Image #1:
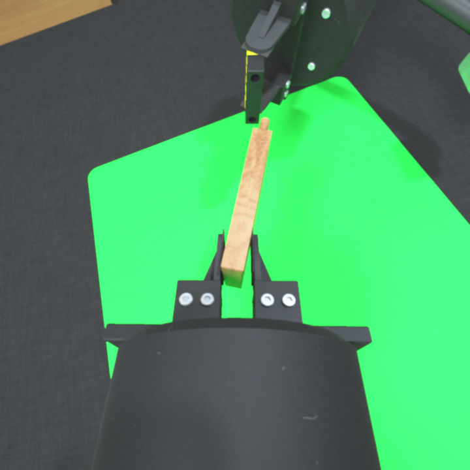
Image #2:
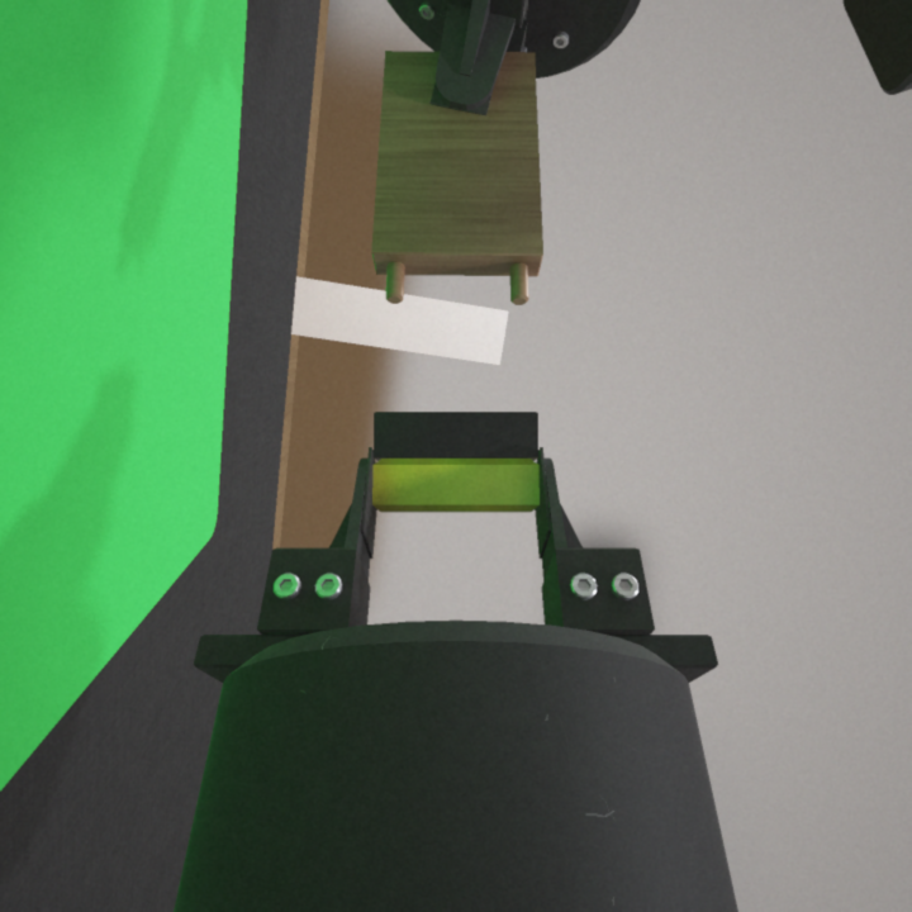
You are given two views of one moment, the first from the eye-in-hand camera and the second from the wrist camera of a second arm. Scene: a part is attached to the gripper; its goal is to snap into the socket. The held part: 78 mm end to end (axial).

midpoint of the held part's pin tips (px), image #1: [262, 140]
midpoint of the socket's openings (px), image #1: [253, 100]
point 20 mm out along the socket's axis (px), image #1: [254, 129]
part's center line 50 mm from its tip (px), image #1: [244, 224]
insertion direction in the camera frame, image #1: [0.01, -0.94, 0.33]
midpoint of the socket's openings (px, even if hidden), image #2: [455, 414]
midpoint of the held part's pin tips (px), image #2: [457, 301]
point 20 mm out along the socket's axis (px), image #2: [455, 335]
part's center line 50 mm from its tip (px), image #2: [459, 141]
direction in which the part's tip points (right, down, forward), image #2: [-0.01, 0.95, -0.31]
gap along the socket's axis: 2.7 cm
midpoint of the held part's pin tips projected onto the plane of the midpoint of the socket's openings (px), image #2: [457, 410]
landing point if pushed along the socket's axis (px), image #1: [261, 100]

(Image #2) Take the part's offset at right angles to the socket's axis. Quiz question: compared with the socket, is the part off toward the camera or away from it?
Toward it

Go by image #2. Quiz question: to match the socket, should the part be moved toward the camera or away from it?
Away from it

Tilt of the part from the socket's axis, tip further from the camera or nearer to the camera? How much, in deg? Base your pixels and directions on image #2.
nearer, 11 deg

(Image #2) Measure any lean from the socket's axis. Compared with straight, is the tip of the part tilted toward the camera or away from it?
The tip is tilted 11° toward the camera.

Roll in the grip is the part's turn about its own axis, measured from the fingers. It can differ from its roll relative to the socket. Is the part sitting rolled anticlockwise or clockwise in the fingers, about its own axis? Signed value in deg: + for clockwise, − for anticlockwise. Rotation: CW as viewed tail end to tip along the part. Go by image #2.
0

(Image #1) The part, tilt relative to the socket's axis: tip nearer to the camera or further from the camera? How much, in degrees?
further, 2 deg
